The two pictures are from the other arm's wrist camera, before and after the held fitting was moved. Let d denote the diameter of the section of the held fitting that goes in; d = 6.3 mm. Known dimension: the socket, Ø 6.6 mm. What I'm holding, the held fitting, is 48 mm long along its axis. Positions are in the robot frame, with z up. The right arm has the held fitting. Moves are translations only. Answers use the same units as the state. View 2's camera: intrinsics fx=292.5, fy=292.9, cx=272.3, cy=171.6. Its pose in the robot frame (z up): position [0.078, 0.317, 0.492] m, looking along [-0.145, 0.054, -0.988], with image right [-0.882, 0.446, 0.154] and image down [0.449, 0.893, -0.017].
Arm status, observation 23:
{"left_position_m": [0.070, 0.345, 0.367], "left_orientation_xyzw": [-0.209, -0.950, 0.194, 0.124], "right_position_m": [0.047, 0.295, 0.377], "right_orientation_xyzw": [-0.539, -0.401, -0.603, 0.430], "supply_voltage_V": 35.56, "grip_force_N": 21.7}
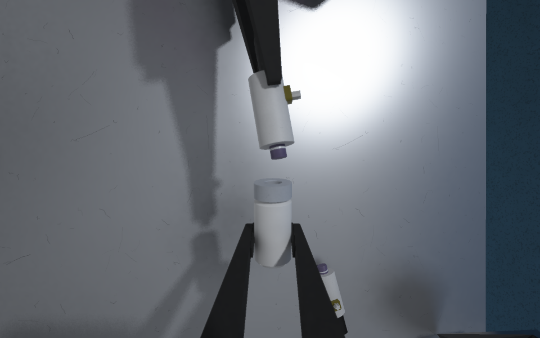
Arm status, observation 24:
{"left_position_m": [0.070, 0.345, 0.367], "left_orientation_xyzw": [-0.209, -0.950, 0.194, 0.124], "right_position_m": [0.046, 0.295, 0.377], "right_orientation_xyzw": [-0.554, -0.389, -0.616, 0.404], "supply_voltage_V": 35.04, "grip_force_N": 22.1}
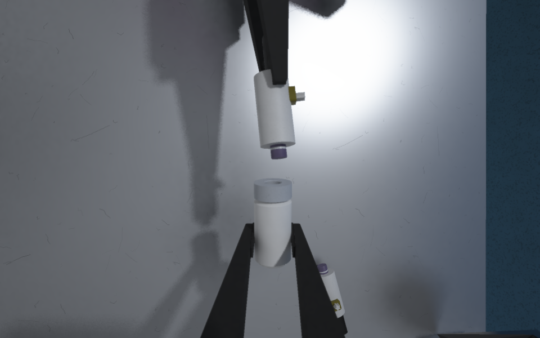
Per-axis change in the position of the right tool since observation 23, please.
[-0.001, 0.000, 0.000]
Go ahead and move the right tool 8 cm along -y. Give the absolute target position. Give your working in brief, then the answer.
Now at [0.046, 0.295, 0.377]
Move by [0.000, -0.080, 0.000]
x: 0.046 + 0.000 = 0.046
y: 0.295 - 0.080 = 0.215
z: 0.377 + 0.000 = 0.377
Answer: [0.046, 0.215, 0.377]
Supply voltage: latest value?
35.04 V
